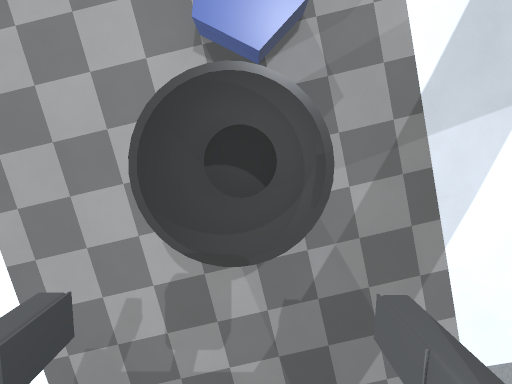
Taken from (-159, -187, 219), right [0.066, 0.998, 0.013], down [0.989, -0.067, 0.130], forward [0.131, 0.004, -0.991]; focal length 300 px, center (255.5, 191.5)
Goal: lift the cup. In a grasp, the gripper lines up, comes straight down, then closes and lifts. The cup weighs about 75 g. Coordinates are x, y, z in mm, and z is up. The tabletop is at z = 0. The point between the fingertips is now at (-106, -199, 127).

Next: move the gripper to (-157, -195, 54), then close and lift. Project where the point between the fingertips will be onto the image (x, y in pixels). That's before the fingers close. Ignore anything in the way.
(237, 156)

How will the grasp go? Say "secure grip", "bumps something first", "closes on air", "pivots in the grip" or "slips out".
secure grip
